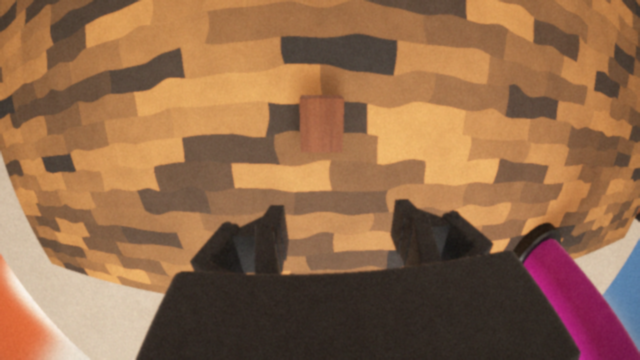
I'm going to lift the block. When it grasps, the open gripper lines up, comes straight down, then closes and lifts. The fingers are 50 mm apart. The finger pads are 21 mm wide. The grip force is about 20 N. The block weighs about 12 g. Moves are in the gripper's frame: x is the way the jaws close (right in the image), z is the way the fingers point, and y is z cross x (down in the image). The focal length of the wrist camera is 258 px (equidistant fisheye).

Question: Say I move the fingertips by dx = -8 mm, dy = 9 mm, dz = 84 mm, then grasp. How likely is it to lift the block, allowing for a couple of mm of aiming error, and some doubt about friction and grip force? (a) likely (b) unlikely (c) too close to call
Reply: b
